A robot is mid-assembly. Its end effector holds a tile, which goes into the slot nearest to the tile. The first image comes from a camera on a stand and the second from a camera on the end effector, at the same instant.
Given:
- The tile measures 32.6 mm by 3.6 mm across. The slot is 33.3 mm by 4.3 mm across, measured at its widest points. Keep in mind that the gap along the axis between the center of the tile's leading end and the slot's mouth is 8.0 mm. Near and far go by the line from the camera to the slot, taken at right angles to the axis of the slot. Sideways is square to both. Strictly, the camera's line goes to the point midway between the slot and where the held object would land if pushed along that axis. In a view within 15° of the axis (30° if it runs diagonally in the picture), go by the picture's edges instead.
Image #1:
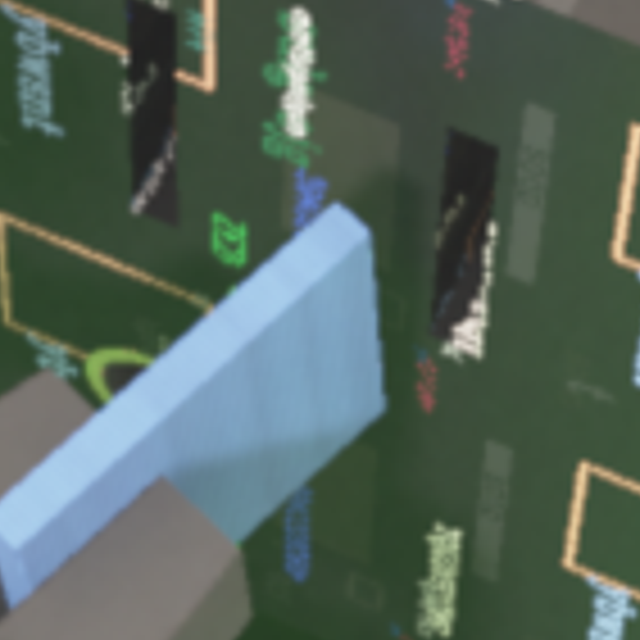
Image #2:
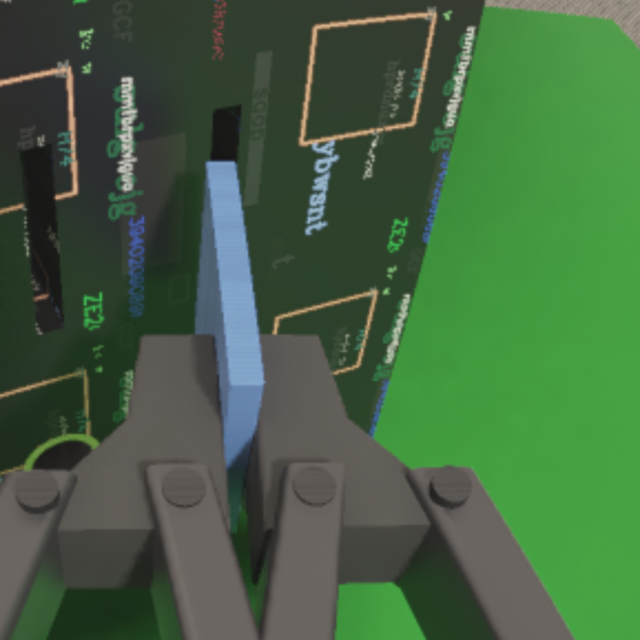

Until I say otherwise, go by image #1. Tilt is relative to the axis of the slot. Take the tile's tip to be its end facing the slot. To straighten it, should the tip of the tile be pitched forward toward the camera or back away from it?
The tip should be pitched back away from the camera.
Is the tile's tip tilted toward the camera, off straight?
Yes.
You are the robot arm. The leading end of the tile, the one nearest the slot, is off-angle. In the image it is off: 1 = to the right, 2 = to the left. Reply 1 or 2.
1
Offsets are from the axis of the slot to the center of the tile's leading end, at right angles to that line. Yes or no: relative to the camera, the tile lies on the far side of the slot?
Yes
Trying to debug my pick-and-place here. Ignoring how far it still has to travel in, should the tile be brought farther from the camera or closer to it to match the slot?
Closer
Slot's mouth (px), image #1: (462, 245)
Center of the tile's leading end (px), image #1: (362, 308)
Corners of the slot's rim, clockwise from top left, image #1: (447, 125), (499, 147), (477, 355), (429, 335)
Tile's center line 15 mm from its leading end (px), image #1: (223, 434)
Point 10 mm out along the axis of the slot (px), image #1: (409, 346)
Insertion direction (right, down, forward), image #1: [0.42, -0.78, 0.46]
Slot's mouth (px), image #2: (220, 203)
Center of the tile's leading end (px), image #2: (213, 249)
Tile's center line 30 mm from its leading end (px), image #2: (229, 426)
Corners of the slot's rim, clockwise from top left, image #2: (213, 109), (241, 104), (226, 284), (202, 290)
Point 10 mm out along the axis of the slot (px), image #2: (251, 244)
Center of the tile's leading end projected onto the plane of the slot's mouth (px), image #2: (189, 216)
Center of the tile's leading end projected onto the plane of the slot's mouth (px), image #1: (405, 228)
